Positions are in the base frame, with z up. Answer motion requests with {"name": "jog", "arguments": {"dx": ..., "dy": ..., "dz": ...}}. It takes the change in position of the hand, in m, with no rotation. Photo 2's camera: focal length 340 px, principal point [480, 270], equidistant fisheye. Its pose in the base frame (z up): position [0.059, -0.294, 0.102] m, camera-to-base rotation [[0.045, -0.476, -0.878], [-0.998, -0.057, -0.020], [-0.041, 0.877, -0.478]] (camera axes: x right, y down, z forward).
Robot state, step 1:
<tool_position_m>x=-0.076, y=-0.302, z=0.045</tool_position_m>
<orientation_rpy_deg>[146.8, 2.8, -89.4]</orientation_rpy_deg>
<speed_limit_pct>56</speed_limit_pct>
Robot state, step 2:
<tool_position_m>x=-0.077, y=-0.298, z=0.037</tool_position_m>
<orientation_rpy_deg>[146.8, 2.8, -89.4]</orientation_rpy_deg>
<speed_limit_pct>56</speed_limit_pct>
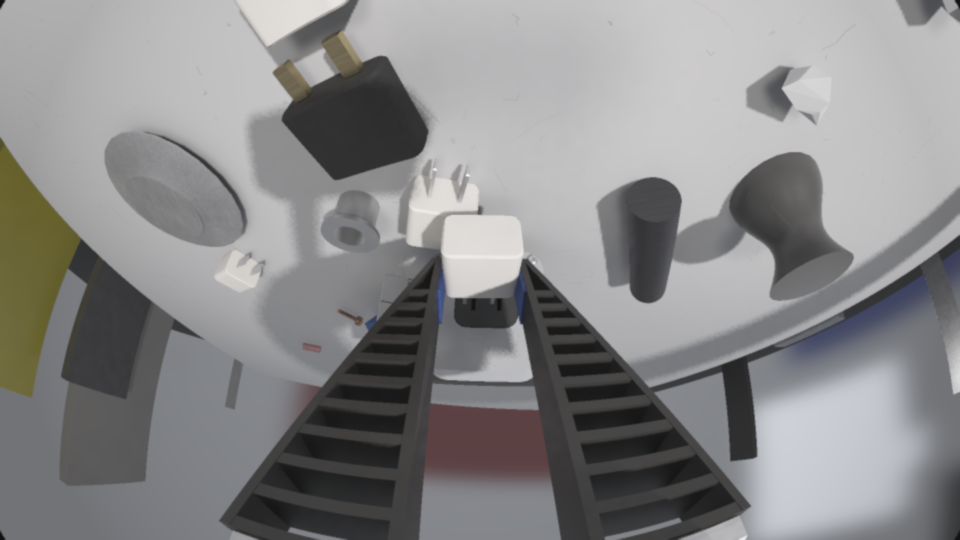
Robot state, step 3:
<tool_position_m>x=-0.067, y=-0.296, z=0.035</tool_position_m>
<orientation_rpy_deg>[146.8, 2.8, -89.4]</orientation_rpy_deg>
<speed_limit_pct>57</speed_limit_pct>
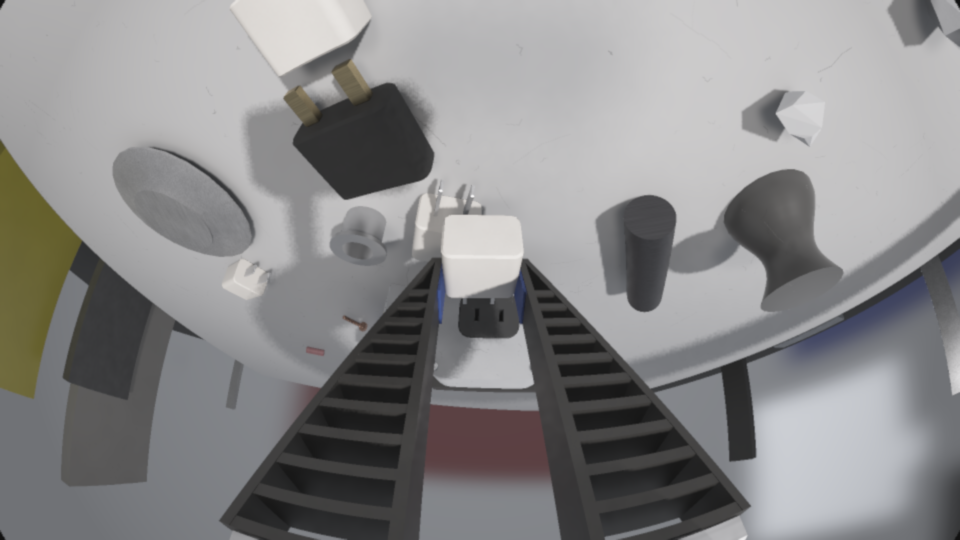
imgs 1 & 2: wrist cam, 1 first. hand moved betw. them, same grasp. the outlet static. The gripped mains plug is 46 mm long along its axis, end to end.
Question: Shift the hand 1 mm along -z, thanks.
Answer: {"name": "jog", "arguments": {"dx": 0.000, "dy": 0.000, "dz": -0.001}}
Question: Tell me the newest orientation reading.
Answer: [146.8, 2.8, -89.4]
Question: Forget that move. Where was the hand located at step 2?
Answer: x=-0.077, y=-0.298, z=0.037
